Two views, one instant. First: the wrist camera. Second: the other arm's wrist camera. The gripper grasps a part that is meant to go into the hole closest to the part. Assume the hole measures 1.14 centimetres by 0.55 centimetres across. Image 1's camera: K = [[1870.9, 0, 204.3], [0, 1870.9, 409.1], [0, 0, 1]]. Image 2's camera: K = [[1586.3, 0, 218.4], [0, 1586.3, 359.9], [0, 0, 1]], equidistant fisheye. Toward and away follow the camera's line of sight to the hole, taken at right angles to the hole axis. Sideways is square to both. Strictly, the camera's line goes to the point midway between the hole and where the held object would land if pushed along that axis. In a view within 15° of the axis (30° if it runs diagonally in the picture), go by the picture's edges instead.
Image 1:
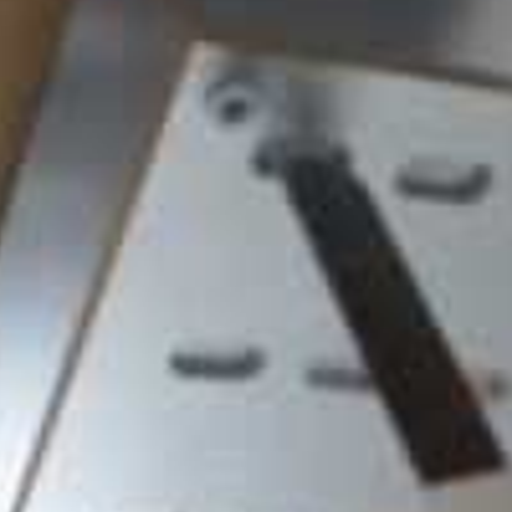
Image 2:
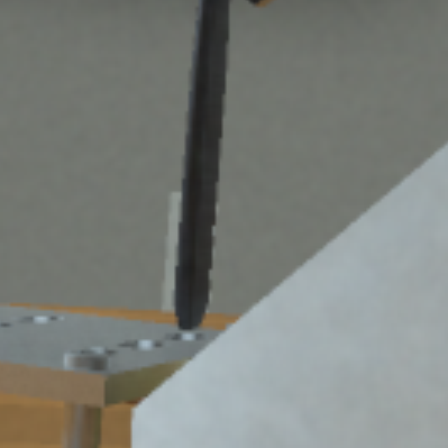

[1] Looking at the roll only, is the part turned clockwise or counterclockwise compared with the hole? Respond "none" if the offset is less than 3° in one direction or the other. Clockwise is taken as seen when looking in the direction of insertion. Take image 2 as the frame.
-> none

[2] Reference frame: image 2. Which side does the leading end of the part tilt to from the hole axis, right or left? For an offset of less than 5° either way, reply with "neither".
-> neither

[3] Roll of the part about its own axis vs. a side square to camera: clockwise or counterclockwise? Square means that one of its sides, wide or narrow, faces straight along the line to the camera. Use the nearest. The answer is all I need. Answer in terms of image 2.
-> clockwise
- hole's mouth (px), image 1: [302, 160]
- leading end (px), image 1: [314, 165]
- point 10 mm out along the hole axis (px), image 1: [331, 220]
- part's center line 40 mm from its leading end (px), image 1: [447, 437]
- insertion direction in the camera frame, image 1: [-0.24, -0.67, 0.70]
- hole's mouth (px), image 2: [186, 336]
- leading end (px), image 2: [189, 328]
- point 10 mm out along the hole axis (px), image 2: [191, 273]
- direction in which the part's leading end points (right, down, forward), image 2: [-0.08, 0.99, 0.12]
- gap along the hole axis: 1.4 mm
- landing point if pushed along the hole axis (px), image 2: [188, 337]
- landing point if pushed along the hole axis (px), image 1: [310, 156]
